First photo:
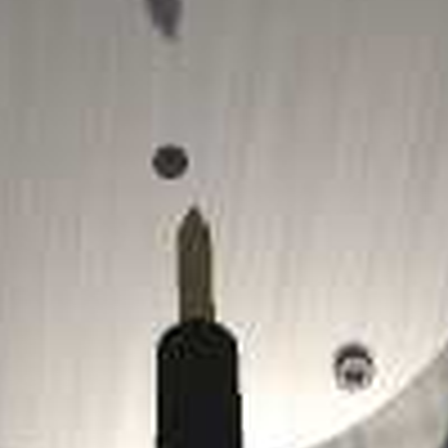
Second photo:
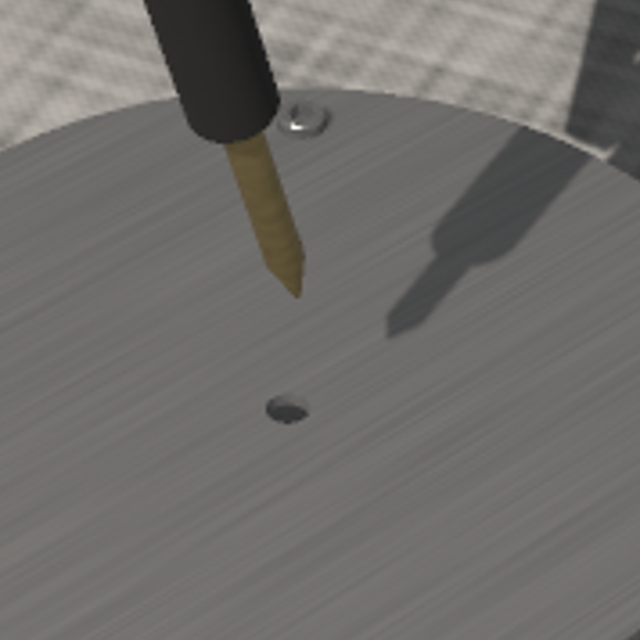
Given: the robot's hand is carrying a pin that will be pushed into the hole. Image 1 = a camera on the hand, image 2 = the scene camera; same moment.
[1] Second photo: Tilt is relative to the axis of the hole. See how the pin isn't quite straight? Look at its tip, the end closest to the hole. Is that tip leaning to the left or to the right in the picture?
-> Right
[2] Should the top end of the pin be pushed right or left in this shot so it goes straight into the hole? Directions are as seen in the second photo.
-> Right.
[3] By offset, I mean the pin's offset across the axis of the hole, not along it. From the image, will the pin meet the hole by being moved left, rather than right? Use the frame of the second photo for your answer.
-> Yes
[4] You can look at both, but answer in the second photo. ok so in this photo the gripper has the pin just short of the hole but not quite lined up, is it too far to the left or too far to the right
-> too far to the right
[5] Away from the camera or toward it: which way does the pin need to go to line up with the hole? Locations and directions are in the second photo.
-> away
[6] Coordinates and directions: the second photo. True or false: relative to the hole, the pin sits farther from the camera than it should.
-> False
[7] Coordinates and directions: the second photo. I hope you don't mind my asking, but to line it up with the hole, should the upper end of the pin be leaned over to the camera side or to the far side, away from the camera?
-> Far side
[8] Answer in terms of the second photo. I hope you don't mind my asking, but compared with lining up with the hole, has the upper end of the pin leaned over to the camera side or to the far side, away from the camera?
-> Camera side
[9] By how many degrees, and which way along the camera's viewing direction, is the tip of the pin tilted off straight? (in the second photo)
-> 12° away from the camera
